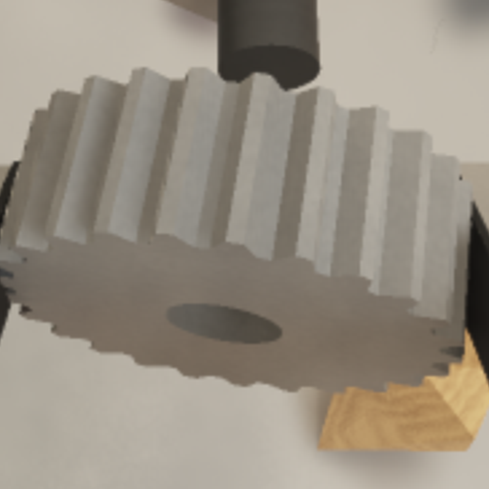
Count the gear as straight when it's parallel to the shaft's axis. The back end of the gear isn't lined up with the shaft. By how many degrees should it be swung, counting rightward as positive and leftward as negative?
+9.9°
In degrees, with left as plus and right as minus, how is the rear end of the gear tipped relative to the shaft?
+9.9°
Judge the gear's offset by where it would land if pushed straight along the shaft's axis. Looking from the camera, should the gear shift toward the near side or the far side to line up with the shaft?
Near side
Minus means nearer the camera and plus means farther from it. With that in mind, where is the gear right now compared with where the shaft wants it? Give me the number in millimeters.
+1.8 mm
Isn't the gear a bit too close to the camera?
No
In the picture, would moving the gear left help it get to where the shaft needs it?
No
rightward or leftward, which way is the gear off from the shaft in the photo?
leftward
